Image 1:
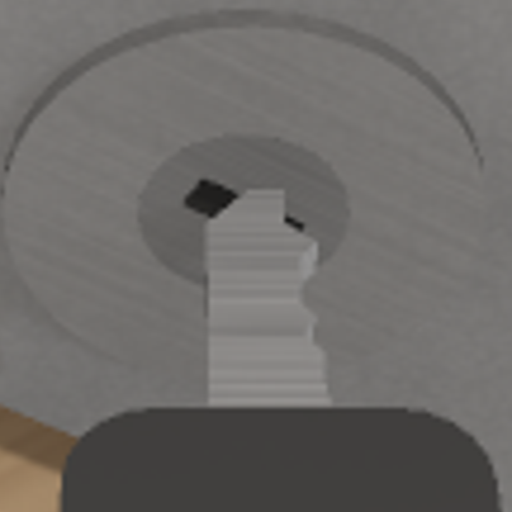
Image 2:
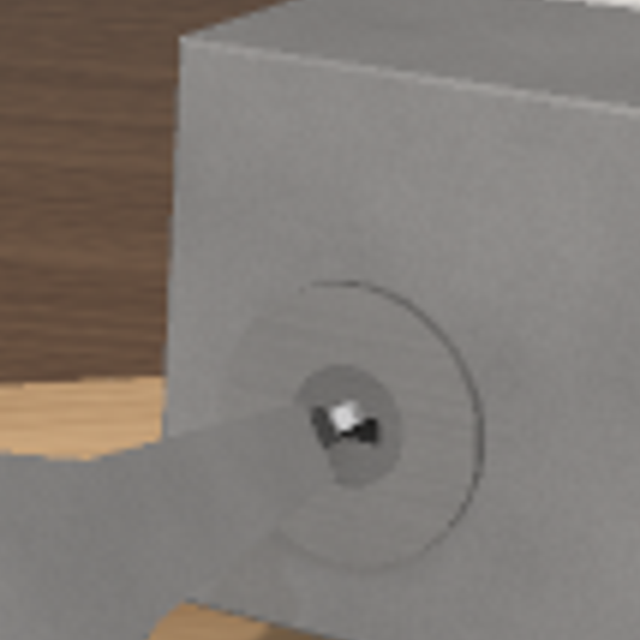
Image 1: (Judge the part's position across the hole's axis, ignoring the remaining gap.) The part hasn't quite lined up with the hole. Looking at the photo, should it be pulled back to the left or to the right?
It should be pulled back to the left.
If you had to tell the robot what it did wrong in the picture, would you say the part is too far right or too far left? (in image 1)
I'd say it's too far right.
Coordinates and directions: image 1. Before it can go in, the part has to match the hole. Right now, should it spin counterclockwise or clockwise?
clockwise
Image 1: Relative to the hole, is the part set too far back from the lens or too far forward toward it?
Too far forward toward the lens, 1 mm.
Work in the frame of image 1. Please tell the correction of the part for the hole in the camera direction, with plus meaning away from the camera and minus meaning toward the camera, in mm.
+1 mm
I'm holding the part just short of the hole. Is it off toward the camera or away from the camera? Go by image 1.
It's off toward the camera.
